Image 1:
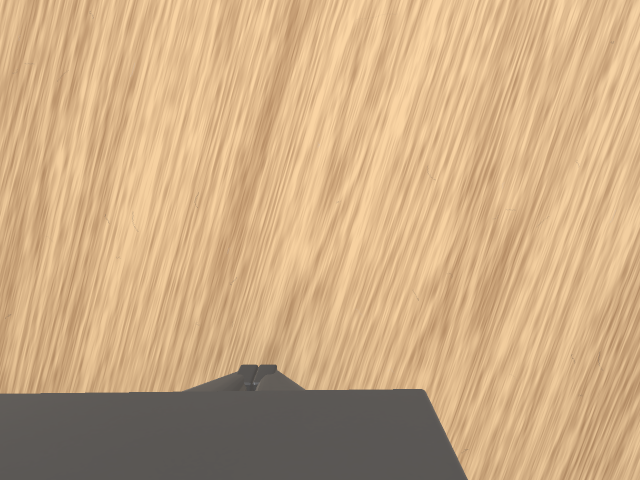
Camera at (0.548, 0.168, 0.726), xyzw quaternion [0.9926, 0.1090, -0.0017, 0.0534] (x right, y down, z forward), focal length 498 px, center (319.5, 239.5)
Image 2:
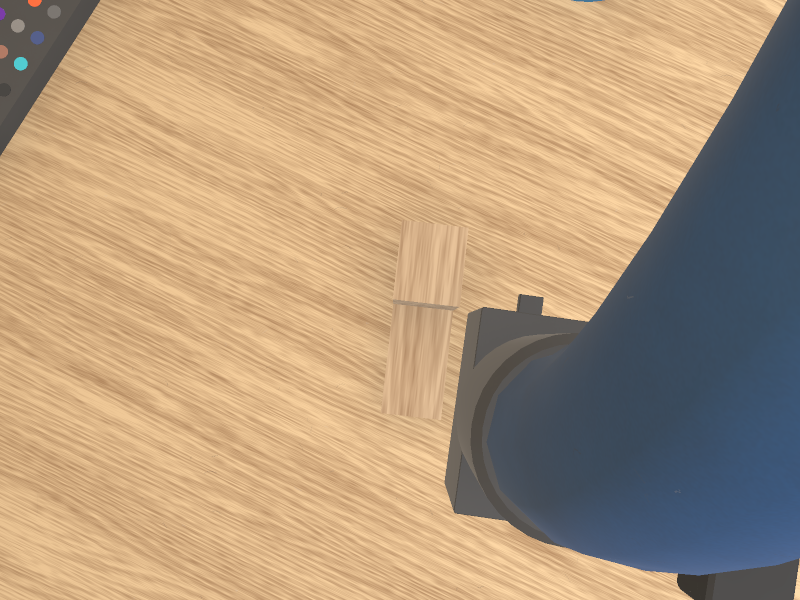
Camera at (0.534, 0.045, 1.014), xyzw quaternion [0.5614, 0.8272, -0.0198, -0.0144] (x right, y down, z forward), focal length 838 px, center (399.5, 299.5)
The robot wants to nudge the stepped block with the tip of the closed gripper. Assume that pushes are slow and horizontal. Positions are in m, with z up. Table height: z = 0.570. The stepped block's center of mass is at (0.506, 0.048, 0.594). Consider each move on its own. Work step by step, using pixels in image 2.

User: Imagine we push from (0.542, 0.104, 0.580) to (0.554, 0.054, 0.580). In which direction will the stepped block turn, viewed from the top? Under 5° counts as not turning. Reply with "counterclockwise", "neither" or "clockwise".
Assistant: Center of mass: (425, 292)
Path: (499, 396) to (400, 382)
Looking along the push, its line passes 0.047 m left of the center of mass.
Pushing on the left turns it clockwise.
Answer: clockwise

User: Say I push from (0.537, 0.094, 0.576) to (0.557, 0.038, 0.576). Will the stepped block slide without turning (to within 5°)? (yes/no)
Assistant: Center of mass: (425, 292)
Path: (484, 380) to (370, 377)
Looking along the push, its line passes 0.044 m left of the center of mass.
Pushing on the left turns it clockwise.
Answer: no

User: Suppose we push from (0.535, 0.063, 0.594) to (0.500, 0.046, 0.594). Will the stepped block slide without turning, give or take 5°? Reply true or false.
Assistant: Center of mass: (425, 292)
Path: (431, 356) to (425, 279)
The line of the push goes through the center of mass.
That leaves almost no lever to turn it.
Answer: true

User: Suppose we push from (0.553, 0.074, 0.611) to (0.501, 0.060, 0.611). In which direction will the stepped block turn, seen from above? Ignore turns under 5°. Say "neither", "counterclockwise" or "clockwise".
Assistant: Center of mass: (425, 292)
Path: (441, 399) to (454, 288)
Looking along the push, its line passes 0.013 m right of the center of mass.
Pushing on the right turns it counterclockwise.
Answer: counterclockwise
